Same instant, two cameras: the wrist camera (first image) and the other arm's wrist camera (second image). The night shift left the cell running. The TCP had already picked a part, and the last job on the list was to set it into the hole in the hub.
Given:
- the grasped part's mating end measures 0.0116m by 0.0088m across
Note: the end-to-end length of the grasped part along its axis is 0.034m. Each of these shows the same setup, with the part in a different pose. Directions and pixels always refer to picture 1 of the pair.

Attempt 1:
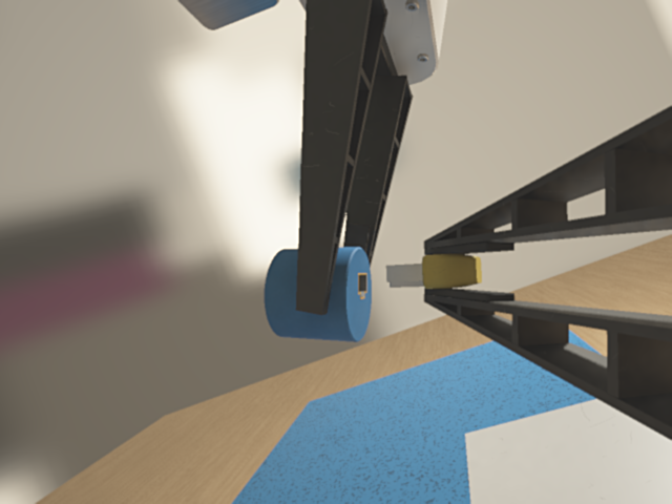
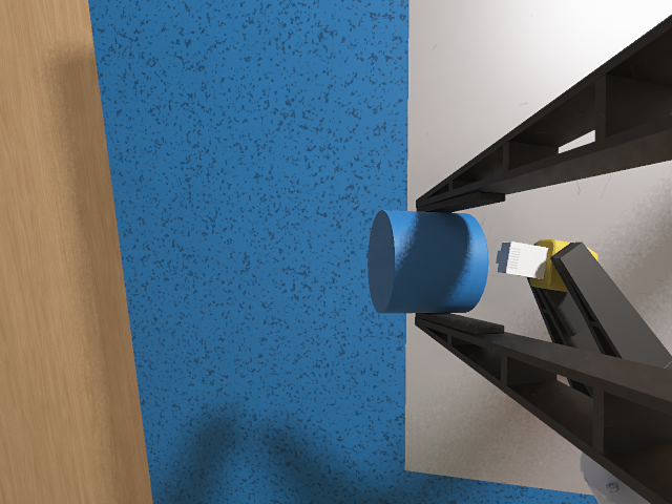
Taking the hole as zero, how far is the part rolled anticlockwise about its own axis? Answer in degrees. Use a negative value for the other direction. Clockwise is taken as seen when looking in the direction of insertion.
-1

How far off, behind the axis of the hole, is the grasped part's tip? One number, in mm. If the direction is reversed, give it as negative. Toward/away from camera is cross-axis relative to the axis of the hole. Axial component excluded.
-0.4

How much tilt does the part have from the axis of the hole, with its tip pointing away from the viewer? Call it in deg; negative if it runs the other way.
8

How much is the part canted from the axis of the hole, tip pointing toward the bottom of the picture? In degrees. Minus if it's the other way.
3
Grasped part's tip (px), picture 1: (391, 273)
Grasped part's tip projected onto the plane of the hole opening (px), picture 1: (362, 273)

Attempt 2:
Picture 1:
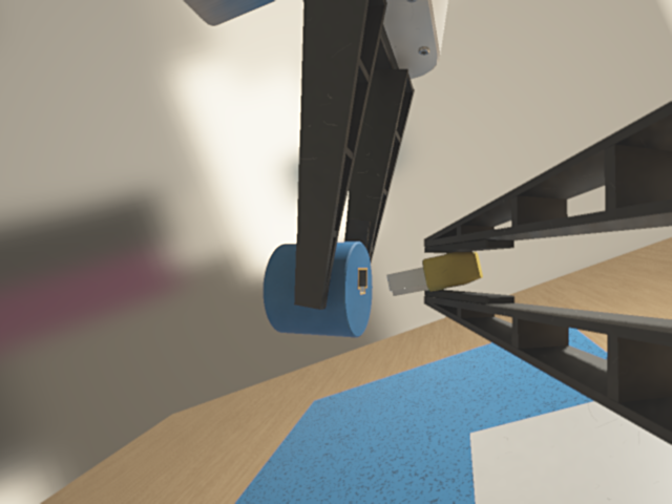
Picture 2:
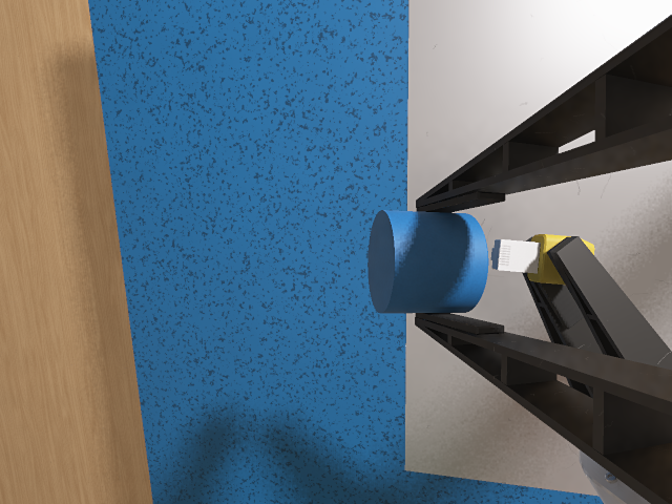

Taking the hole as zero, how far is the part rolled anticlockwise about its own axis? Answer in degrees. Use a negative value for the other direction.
0

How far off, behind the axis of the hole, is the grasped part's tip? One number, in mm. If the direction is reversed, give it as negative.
0.5

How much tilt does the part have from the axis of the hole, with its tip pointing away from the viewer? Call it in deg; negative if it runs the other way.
4

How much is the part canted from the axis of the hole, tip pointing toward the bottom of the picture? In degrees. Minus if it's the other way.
12
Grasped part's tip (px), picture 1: (391, 282)
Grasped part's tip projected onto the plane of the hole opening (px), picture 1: (363, 282)

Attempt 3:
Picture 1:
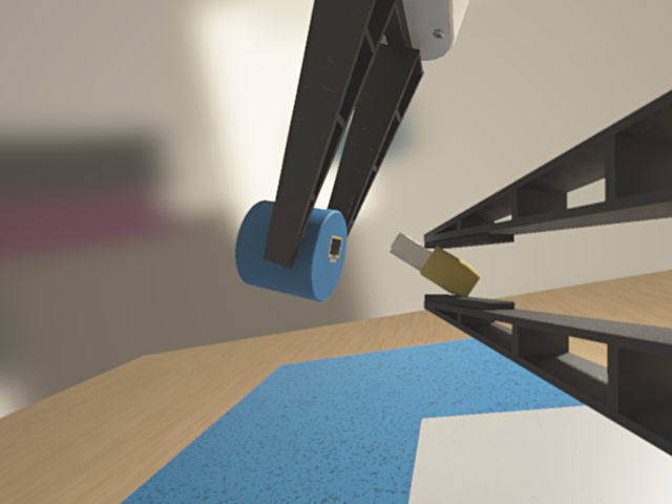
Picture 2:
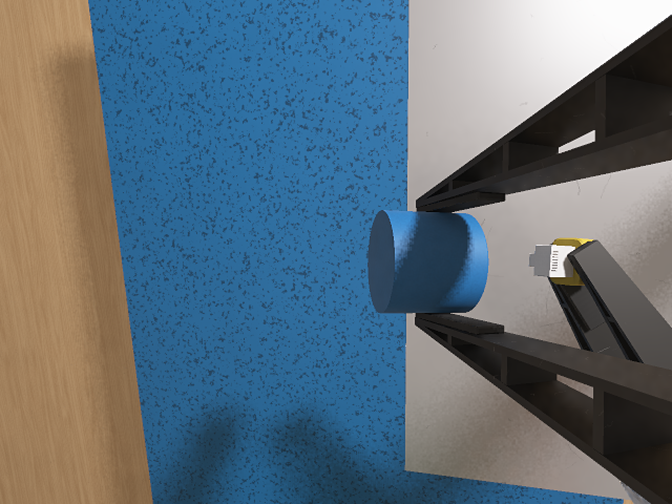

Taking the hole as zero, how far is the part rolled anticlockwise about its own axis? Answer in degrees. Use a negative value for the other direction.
0

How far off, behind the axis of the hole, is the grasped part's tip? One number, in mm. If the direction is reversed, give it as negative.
-1.1

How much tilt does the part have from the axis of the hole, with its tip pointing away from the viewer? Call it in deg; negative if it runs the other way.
2

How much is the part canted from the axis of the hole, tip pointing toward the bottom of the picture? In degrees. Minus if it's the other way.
-21
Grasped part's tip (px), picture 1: (397, 240)
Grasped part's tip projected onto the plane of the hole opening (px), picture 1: (337, 230)

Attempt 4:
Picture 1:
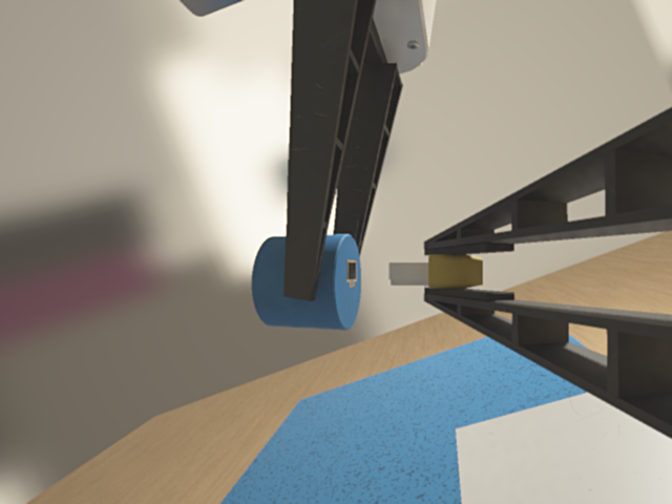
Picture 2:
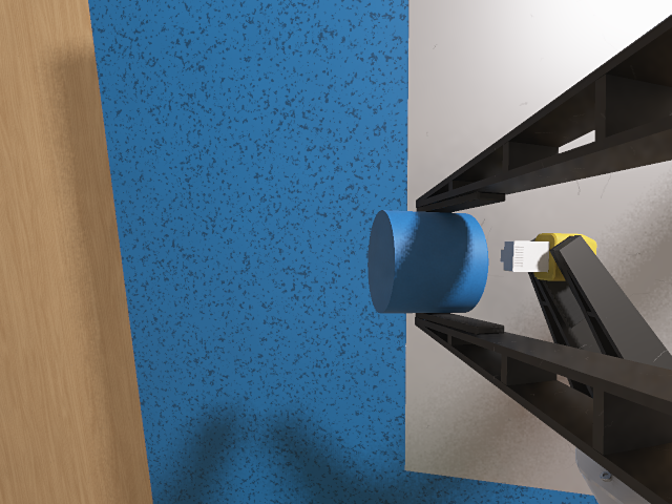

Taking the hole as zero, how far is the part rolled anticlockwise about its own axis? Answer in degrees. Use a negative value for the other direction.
0

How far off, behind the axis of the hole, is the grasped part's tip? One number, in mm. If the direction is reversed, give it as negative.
0.0

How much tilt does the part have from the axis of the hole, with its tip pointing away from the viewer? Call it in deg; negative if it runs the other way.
0

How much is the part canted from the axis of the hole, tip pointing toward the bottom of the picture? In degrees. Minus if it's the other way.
0
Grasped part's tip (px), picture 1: (391, 271)
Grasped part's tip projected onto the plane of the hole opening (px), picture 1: (352, 270)

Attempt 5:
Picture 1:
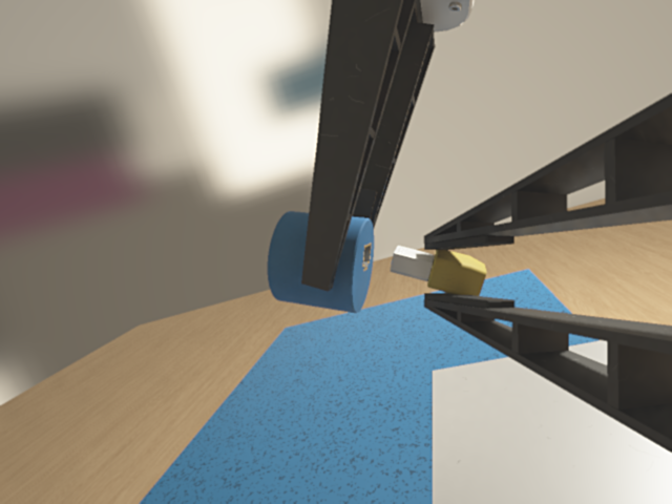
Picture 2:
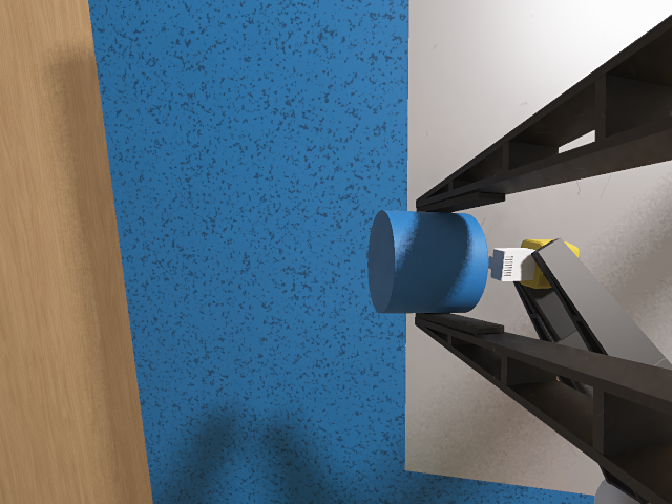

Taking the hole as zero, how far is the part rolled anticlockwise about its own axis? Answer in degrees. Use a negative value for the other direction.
8

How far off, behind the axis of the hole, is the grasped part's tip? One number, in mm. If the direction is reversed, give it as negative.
-3.5

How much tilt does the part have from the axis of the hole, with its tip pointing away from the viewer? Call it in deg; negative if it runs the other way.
-3

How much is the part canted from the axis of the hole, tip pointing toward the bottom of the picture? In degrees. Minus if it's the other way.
-8
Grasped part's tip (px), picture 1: (393, 257)
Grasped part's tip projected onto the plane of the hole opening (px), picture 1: (365, 253)

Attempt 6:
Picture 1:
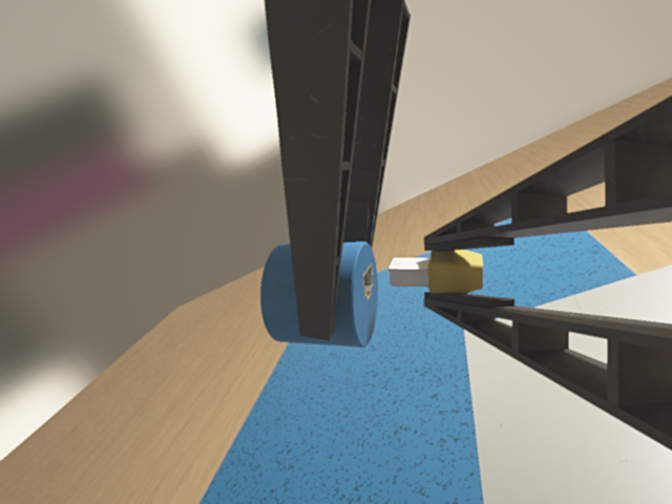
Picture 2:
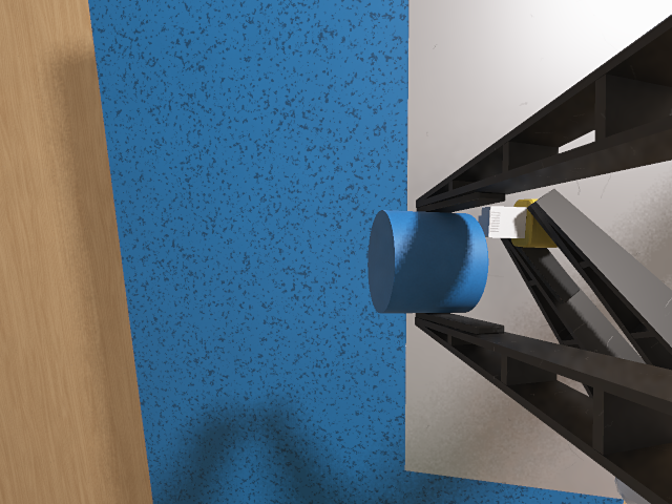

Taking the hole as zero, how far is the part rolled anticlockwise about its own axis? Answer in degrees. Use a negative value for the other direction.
3

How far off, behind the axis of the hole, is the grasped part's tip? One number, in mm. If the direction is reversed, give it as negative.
12.3

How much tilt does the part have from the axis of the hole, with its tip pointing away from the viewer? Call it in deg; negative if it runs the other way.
0

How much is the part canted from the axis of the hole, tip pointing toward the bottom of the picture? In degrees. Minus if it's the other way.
0
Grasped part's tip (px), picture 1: (391, 271)
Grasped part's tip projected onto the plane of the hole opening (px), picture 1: (375, 270)
